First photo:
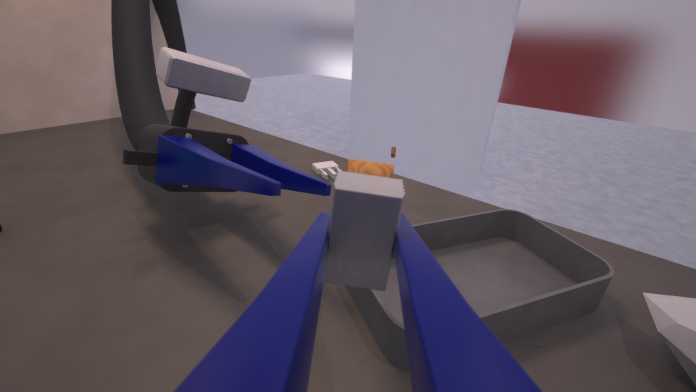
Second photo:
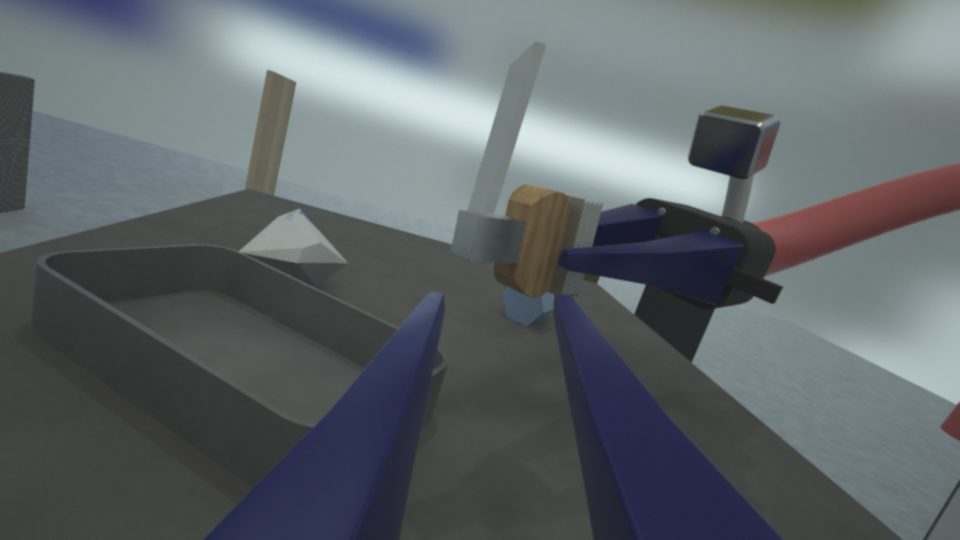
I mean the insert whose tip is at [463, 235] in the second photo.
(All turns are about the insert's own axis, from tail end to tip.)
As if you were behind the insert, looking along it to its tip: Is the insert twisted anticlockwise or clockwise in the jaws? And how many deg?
Clockwise, 7°
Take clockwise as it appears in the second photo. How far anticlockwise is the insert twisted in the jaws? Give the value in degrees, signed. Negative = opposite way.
+7
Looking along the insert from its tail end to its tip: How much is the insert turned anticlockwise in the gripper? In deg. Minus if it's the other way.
-7
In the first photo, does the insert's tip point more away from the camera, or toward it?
Away
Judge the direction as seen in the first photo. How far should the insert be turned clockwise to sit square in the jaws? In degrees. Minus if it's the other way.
-7
